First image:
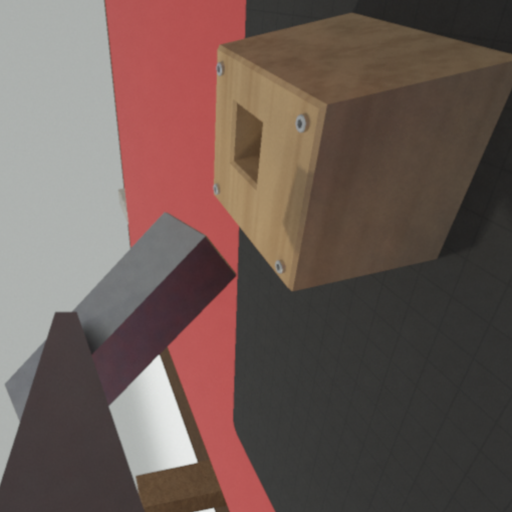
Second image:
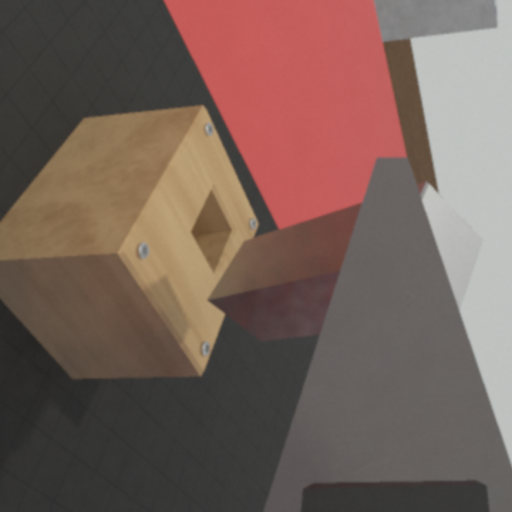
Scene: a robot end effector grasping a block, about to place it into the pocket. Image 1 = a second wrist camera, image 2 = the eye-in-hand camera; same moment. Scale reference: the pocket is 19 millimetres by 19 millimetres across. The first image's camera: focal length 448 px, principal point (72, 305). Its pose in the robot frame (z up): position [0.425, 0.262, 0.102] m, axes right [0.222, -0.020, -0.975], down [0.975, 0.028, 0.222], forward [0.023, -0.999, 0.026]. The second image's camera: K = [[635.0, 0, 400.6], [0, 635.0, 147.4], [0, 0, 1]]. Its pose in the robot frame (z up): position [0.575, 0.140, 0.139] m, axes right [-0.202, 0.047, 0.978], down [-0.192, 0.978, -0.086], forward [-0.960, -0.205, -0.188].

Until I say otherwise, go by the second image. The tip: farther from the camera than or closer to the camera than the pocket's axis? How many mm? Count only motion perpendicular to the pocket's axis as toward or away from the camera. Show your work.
The second image: tip at (251, 290), pocket at (215, 230)
The first image: tip at (201, 242), pocket at (244, 144)
Let g be the gap along the axis, d the offset away from the second image's camera, and s the offset downward in the second image
s ≈ 17.2 mm
In the second image it looks 8.4 mm out along the axis: 0.89 g + 0.46 d - 0.02 s = 8.4
In the first image it looks 22.1 mm across the axis (down is positive): -0.96 d - 0.28 s = 22.1
Solving: g = 24.3 mm, d = -28.0 mm
So: Closer, 28.0 mm
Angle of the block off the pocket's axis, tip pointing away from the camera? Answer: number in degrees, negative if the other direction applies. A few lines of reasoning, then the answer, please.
If it were straight, the block would be seen about 65° from end-on
It's seen about 31° from end-on
Its tail end leans 65 - 31 = 34° closer to the camera, so its tip points farther from the camera
So: 34
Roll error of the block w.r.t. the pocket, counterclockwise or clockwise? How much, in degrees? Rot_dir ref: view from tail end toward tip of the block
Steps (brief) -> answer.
Across its tip, its midline runs from (226, 270) to (275, 309)
Matched to the pocket, that would run from (226, 270) to (275, 310)
So it's rolled about 1° counterclockwise
So: Counterclockwise, 1°
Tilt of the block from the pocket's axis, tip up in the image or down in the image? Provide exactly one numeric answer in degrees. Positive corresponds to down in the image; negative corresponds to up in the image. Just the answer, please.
7
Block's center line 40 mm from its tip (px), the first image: (99, 348)
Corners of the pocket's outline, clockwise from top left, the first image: (233, 103), (261, 124), (255, 186), (230, 161)
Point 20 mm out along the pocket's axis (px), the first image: (180, 159)
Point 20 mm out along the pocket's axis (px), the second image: (275, 226)
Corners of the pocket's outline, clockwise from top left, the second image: (214, 187), (234, 229), (216, 274), (193, 231)
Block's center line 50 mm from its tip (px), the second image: (380, 262)
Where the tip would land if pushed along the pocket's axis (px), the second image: (165, 294)
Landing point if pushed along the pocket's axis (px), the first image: (291, 221)
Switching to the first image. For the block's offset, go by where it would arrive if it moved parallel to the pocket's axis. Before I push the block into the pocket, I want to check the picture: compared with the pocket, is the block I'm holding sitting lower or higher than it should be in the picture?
lower
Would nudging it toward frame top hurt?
No
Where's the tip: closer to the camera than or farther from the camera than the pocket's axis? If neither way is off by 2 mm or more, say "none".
Closer
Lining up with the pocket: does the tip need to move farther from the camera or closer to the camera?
Farther
